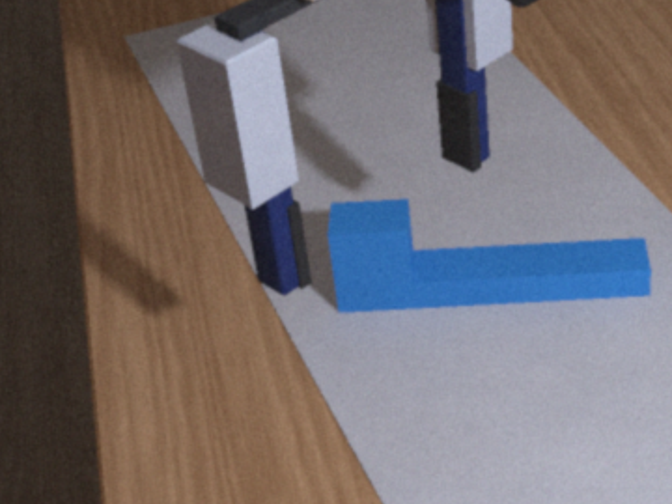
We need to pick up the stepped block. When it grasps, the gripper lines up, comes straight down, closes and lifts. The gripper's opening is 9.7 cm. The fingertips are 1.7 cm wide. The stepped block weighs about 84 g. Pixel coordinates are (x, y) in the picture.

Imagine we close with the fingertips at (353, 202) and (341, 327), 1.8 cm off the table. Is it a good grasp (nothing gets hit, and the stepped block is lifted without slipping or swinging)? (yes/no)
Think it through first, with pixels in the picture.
Way in: clear.
The fingers overlap it by 2.9 cm from their tips.
Width at the pads: 2.5 cm
Once gripped, the pads press on it head-on.
Weight: about 84 g
Center of mass: (455, 264), 5.3 cm horizontally from the middle of where it's gripped
The pads can hold that.
Answer: yes
